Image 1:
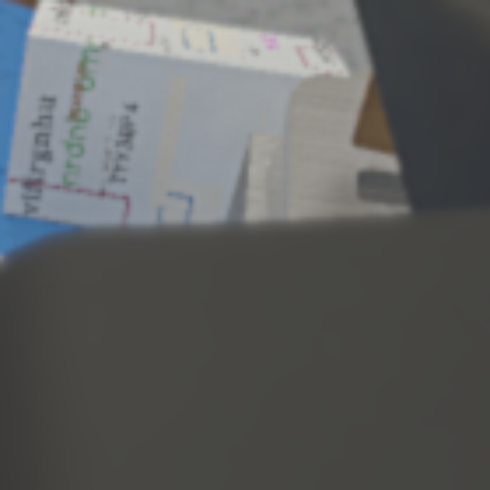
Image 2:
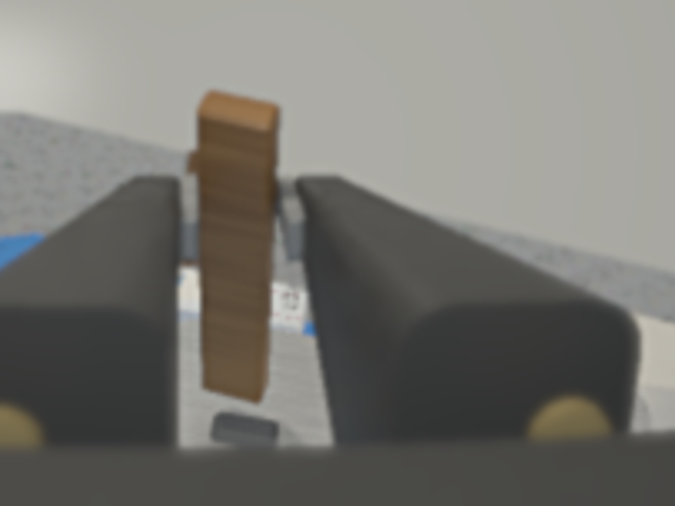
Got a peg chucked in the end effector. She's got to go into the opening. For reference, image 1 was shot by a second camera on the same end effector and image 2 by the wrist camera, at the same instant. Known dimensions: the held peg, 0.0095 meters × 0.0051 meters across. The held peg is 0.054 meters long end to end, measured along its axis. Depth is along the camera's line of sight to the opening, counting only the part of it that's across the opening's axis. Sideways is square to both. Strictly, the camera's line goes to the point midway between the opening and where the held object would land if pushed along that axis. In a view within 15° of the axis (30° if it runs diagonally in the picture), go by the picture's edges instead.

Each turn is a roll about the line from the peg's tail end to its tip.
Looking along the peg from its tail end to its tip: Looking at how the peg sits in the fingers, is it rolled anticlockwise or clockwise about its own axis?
clockwise
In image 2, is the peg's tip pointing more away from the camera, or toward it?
away
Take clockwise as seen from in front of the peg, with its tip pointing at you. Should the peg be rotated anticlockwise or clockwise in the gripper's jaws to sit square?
clockwise
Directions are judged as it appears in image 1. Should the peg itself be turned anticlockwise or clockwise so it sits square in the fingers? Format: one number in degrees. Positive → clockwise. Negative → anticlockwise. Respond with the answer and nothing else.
-20
